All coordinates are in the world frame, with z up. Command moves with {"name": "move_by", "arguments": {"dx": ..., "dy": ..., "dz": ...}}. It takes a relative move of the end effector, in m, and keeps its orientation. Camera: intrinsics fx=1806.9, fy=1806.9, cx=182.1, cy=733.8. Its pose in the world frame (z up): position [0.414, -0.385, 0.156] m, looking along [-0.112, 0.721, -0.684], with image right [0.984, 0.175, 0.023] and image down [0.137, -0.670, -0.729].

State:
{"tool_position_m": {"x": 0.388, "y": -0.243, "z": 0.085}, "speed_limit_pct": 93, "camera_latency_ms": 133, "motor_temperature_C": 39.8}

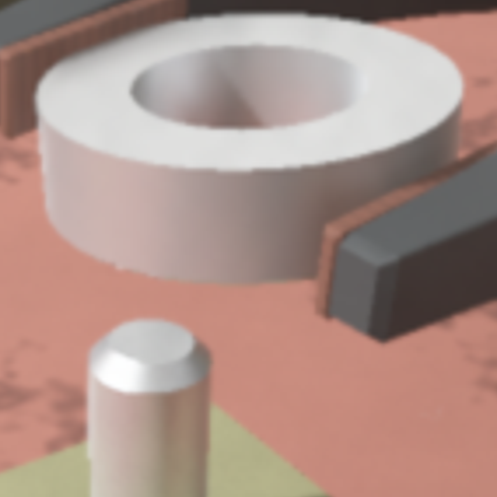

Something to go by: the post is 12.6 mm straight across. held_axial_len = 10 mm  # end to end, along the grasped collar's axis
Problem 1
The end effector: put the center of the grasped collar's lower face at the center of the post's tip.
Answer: {"name": "move_by", "arguments": {"dx": -0.010, "dy": 0.005, "dz": -0.019}}
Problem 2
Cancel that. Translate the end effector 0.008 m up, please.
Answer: {"name": "move_by", "arguments": {"dx": 0.000, "dy": 0.000, "dz": 0.008}}
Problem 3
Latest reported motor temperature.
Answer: 39.8 C
